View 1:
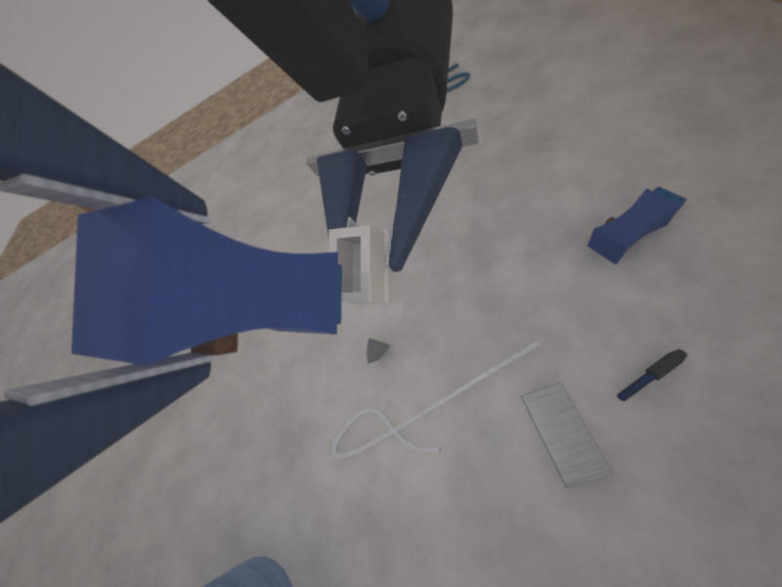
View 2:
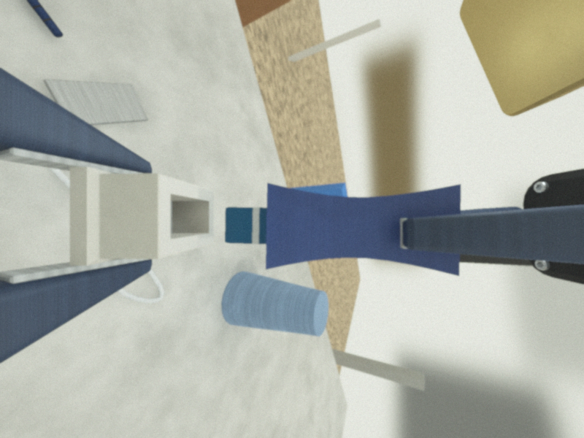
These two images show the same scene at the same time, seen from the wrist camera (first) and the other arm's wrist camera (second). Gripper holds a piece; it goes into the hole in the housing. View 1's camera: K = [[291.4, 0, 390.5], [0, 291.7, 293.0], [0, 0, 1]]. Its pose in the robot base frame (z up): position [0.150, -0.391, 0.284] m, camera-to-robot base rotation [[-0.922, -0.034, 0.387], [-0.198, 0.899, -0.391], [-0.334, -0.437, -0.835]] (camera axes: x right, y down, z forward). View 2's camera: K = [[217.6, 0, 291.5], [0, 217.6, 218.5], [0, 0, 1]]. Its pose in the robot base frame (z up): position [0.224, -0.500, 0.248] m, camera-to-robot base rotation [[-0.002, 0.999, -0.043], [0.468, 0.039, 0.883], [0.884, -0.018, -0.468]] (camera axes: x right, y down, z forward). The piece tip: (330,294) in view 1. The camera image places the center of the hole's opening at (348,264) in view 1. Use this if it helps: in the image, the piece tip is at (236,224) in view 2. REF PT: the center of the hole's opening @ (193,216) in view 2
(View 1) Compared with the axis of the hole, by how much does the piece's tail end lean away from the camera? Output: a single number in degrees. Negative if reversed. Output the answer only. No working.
1
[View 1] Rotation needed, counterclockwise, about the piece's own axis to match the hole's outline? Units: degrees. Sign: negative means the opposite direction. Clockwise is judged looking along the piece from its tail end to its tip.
0
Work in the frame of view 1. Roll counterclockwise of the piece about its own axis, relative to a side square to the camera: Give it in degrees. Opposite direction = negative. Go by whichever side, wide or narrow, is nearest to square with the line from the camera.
3
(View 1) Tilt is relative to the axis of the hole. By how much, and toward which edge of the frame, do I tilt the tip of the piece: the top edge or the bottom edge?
2° toward the top edge
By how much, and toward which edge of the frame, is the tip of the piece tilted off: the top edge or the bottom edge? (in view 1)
2° toward the bottom edge
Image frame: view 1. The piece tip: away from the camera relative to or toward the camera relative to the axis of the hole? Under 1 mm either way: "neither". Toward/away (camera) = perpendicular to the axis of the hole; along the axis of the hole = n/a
Away
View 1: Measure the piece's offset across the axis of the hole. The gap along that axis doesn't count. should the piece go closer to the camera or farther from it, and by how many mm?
closer to the camera, 1 mm
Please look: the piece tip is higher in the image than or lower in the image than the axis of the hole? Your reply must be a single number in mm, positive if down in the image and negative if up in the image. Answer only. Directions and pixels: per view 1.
14
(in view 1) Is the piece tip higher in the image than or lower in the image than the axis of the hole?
Lower
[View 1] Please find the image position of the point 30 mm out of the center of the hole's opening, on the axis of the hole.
(305,256)
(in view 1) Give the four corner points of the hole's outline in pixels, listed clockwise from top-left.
(336,238), (360,236), (360,292), (336,292)
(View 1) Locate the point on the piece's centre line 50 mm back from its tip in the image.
(220,288)
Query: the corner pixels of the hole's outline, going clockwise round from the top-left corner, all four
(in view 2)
(170,193), (209,201), (209,233), (170,239)
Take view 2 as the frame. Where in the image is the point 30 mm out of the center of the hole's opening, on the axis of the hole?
(282,216)
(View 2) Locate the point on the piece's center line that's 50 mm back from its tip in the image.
(366,226)
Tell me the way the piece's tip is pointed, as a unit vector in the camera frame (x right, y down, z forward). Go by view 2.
[-1.00, -0.02, 0.07]
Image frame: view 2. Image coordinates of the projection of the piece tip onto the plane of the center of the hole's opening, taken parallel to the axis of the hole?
(210,224)
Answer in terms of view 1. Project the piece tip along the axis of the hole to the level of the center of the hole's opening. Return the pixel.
(343,294)
